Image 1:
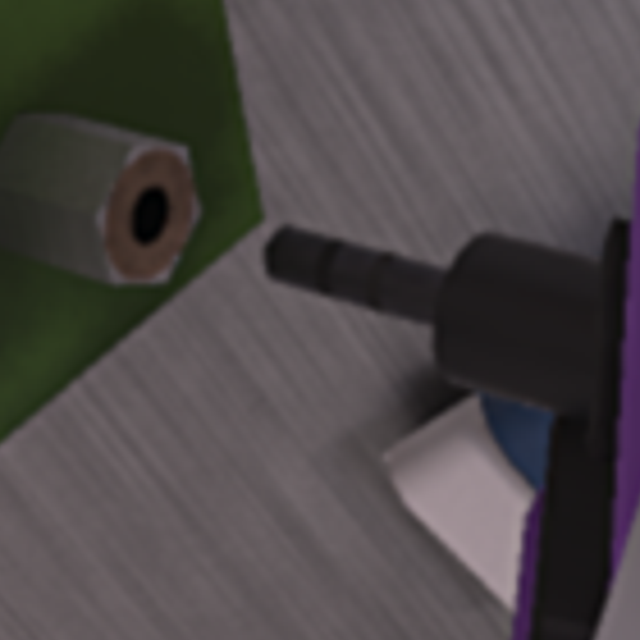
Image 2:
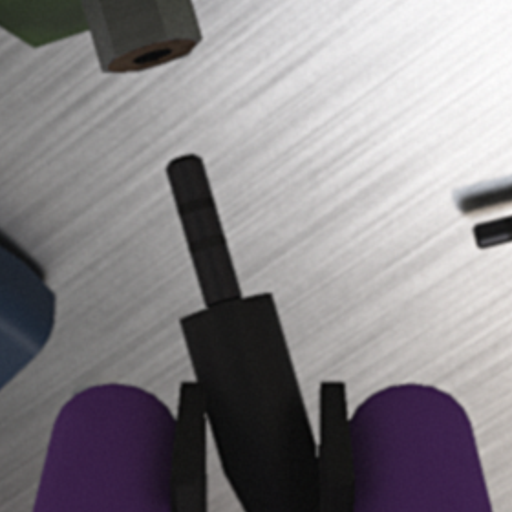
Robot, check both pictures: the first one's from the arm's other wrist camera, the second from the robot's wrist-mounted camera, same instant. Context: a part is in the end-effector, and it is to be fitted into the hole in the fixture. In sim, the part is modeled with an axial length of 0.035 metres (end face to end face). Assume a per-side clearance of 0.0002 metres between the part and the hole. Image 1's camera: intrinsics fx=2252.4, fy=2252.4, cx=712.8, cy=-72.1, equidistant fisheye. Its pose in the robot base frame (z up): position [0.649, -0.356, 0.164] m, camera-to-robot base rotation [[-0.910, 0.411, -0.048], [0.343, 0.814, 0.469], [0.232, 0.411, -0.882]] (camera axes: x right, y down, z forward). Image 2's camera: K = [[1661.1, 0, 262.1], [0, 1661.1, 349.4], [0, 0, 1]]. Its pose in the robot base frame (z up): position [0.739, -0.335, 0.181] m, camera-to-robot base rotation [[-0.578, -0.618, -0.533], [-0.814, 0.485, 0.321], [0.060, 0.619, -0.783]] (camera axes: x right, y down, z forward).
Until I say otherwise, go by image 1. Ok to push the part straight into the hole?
Yes. It's lined up and straight, so guide it straight in.
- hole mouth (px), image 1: (149, 215)
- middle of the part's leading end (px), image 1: (275, 251)
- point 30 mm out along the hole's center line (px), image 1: (574, 335)
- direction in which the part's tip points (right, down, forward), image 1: [-0.89, -0.15, 0.44]
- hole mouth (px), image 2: (152, 55)
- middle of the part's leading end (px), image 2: (182, 158)
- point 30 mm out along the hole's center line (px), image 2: (244, 374)
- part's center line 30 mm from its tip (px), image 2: (275, 478)
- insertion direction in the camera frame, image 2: [-0.28, -0.96, 0.06]
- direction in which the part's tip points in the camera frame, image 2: [-0.28, -0.96, 0.06]
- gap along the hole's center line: 10 mm
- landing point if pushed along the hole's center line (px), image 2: (152, 55)
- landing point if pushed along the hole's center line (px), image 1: (149, 215)

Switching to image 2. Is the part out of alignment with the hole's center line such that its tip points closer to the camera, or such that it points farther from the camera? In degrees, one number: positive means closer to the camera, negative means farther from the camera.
0
